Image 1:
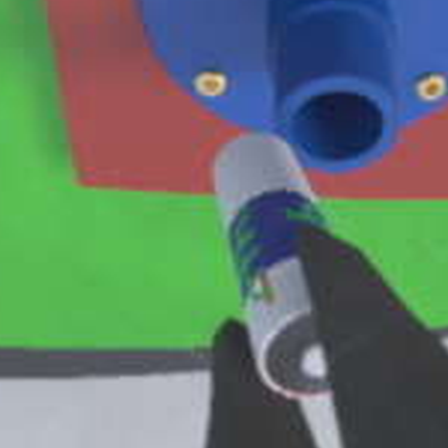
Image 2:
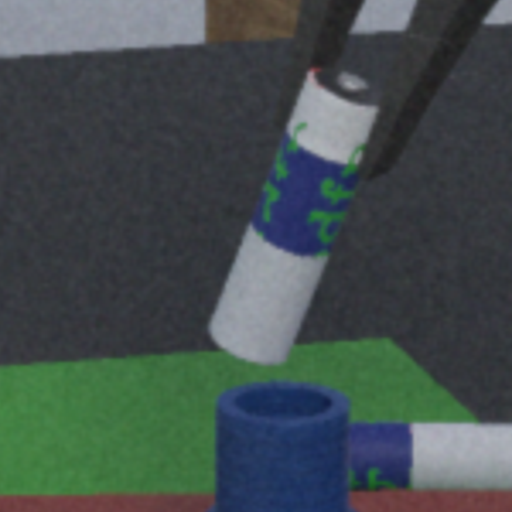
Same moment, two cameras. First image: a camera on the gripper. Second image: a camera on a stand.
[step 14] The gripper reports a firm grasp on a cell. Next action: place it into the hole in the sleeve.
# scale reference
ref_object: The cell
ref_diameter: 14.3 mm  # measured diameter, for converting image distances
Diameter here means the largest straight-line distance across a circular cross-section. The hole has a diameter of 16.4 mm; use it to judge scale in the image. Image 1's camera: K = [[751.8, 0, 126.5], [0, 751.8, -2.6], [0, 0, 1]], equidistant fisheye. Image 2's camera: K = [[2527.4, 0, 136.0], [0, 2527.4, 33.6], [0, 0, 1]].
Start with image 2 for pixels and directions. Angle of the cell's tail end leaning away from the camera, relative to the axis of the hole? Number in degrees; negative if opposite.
-10
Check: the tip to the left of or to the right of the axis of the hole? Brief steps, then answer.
Tip at (248, 342), hole at (283, 402)
Gap along the axis ≈ 5.9 mm
Pushed straight in, it lands at (248, 375)
Its miss has a component of 35.2 px to the left
Scale that way ≈ 5.93 px/mm
Offset = 35.2 / 5.93 = 5.9 mm
Answer: left
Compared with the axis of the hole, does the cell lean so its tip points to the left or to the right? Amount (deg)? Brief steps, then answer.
Tip at (248, 342)
50 mm back along its center line: (350, 87)
If it were straight, that would be at (249, 55)
The difference has a component of 100.7 px to the right
At about 6.04 px/mm, that's 100.7 / 6.04 = 16.7 mm
Its tail end leans asin(16.7 / 50) = 20° that way, so its tip points to the left
Answer: 20° left
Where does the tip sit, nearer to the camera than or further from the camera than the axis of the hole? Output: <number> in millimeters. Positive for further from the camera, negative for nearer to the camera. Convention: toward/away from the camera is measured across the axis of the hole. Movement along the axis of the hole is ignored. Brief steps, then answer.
Image 2: tip at (248, 342), hole at (283, 402)
Image 1: tip at (254, 169), hole at (337, 127)
Let g be the gap along the axis, d the offset away from image 2's camera, and s the offset to the right in image 2
s ≈ -5.9 mm
In image 2 it looks 10.0 mm out along the axis: 0.95 g + 0.32 d = 10.0
In image 1 it looks -14.7 mm across the axis (right is positive): -0.98 d + 0.21 s = -14.7
Solving: g = 5.9 mm, d = 13.7 mm
Answer: +13.7
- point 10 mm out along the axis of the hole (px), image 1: (340, 167)
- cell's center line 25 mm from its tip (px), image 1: (281, 244)
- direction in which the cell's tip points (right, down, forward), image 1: [0.00, -0.22, 0.98]
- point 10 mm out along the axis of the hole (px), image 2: (283, 344)
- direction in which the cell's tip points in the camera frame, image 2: [-0.32, 0.88, 0.35]
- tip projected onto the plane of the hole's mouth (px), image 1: (255, 146)
